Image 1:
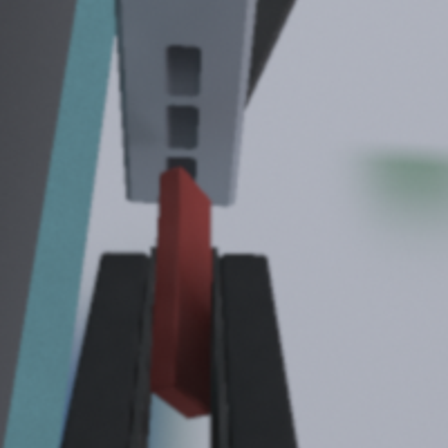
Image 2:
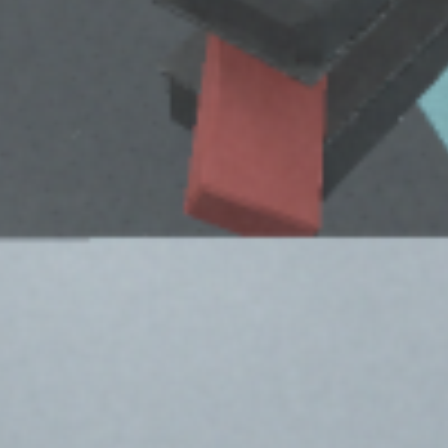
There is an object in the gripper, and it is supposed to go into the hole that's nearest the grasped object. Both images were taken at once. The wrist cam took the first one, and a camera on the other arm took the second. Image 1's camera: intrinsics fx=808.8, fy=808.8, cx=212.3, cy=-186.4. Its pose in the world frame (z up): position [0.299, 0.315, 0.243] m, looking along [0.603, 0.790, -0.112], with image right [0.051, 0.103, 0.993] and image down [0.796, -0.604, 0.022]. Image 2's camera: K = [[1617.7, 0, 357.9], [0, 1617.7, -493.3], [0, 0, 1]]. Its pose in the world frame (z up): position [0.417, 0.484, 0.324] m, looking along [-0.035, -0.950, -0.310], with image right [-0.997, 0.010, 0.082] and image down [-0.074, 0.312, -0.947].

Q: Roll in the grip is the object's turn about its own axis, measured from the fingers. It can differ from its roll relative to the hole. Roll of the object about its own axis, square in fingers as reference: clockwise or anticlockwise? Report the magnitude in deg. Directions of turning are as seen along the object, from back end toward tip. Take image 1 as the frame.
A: anticlockwise, 27°
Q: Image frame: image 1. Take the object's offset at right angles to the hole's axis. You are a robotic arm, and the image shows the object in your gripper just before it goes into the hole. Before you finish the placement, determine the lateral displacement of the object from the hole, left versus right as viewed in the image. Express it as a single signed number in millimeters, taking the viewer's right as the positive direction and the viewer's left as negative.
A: +1 mm
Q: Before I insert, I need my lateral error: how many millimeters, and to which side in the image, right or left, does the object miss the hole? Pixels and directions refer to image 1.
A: 1 mm, right
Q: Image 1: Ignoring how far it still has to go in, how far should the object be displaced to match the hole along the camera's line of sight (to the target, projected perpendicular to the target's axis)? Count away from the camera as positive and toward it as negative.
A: -2 mm
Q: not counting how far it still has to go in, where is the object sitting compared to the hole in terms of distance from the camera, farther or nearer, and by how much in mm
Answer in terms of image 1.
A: farther, 2 mm
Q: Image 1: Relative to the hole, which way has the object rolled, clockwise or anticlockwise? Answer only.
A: anticlockwise
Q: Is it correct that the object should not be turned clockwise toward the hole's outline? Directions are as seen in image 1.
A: No
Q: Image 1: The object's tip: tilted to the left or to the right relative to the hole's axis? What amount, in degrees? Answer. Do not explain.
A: left, 2°
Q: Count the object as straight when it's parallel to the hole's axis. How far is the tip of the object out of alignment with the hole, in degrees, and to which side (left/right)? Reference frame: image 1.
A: 2 degrees, left
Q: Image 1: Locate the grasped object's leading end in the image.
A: (186, 185)
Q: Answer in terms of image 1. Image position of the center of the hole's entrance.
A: (181, 127)
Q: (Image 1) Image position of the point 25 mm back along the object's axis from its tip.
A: (181, 377)
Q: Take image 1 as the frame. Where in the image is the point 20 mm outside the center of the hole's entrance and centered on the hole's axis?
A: (173, 260)
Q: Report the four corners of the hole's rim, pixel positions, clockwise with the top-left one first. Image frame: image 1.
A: (164, 104), (199, 105), (197, 150), (164, 148)
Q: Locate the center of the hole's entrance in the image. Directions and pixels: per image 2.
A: (272, 320)
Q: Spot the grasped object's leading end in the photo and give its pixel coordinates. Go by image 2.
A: (251, 224)
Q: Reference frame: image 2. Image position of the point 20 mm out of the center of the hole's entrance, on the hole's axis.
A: (282, 128)
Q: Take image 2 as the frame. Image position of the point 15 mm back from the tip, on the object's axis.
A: (264, 88)
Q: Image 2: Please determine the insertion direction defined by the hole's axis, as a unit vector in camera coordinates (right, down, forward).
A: [0.00, 0.38, -0.92]
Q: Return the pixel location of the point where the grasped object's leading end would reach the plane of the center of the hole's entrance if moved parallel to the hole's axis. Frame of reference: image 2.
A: (245, 309)
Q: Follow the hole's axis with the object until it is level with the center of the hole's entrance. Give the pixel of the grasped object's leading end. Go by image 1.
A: (189, 135)
